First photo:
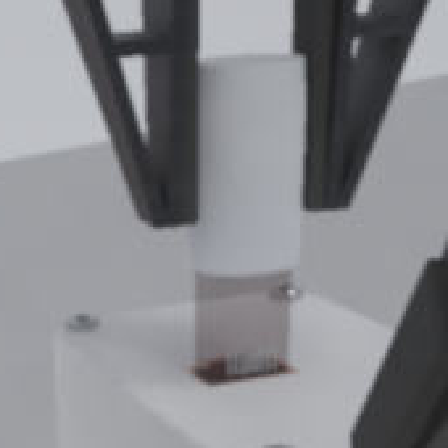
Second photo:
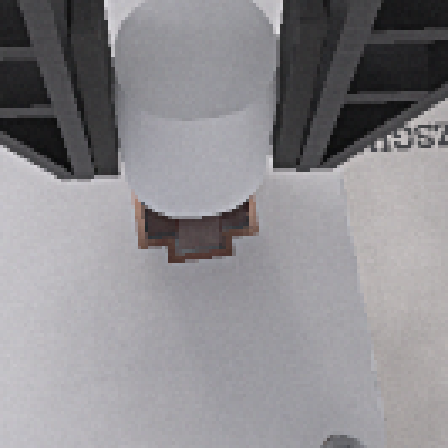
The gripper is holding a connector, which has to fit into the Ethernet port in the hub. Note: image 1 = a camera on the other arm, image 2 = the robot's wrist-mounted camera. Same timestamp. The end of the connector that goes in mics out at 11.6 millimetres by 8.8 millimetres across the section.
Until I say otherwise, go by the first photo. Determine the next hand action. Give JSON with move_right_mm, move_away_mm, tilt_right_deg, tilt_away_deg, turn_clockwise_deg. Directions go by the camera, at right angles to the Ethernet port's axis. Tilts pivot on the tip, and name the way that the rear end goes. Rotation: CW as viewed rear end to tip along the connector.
{"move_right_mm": 0.0, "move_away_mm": 0.0, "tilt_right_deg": 0, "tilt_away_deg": 0, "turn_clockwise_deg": 0}
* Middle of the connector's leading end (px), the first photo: [240, 369]
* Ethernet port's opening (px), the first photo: [240, 370]
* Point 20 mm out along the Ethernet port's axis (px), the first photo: [243, 229]
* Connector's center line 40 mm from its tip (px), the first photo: [247, 72]
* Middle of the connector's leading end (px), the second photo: [194, 204]
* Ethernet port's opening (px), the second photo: [194, 204]
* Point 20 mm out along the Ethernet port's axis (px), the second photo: [194, 143]
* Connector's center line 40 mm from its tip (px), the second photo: [195, 60]
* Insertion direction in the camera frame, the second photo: [0.06, 0.28, 0.96]
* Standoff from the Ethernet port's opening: 0.2 mm
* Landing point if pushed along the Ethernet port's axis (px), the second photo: [194, 204]
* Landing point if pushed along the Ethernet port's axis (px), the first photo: [240, 370]

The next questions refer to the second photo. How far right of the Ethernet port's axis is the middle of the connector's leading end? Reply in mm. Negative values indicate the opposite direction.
0.0
